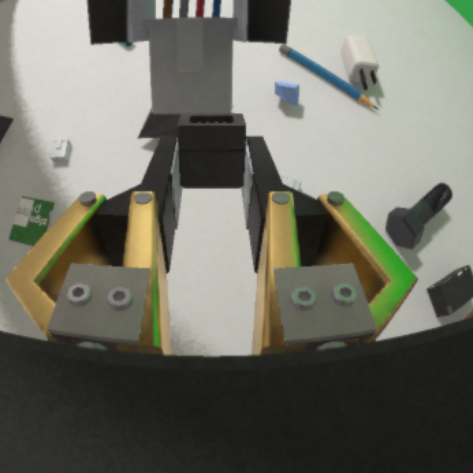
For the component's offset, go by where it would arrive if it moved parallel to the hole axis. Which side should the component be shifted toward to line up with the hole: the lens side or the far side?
the far side
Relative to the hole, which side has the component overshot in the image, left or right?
Left
